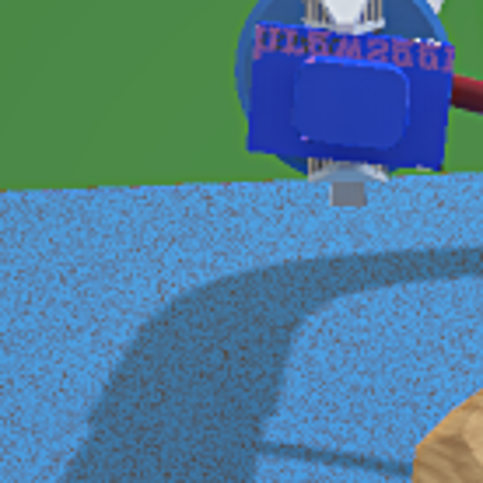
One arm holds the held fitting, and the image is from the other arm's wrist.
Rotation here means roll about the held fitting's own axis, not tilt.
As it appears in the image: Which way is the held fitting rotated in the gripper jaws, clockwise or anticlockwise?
clockwise
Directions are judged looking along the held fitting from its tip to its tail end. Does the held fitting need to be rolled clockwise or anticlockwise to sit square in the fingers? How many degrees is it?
anticlockwise, 6°
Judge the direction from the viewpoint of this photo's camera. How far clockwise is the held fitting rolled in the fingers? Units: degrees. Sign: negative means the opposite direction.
+6
